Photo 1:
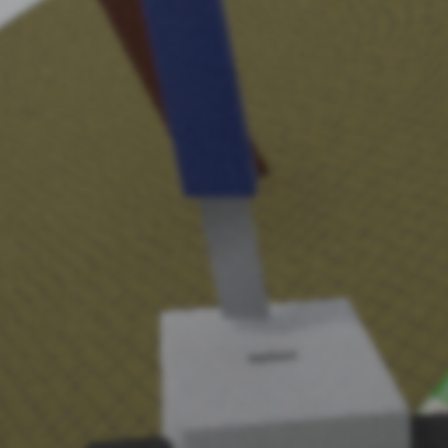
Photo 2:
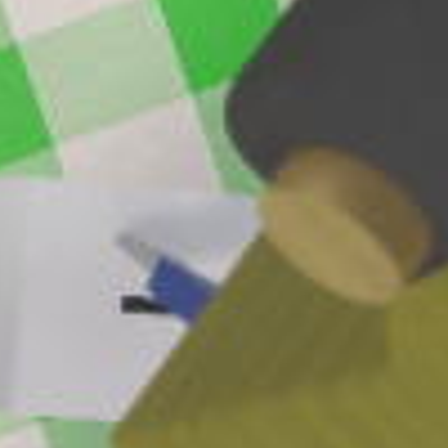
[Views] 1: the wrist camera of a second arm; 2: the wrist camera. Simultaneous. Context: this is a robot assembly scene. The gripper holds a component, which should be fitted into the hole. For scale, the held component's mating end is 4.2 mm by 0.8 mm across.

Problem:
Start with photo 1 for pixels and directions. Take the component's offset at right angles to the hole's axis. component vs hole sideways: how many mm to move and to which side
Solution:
2.3 mm, right

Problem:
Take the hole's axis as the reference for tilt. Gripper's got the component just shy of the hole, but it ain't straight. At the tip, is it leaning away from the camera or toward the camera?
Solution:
Away

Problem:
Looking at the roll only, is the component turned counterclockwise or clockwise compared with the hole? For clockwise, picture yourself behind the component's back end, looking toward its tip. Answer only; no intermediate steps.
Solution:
Clockwise
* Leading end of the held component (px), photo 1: [246, 316]
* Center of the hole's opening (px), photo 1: [273, 357]
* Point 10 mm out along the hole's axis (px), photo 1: [272, 243]
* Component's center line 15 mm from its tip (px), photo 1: [217, 173]
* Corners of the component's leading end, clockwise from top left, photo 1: [224, 311], [270, 313], [269, 320], [222, 318]
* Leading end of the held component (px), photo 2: [146, 250]
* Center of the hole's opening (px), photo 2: [153, 306]
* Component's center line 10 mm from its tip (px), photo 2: [185, 283]
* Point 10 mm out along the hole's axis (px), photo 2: [227, 313]
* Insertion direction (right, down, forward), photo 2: [-0.37, -0.15, 0.92]
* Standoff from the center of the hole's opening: 1.6 mm
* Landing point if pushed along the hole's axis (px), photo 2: [135, 249]
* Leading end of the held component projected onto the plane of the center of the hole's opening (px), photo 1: [246, 333]
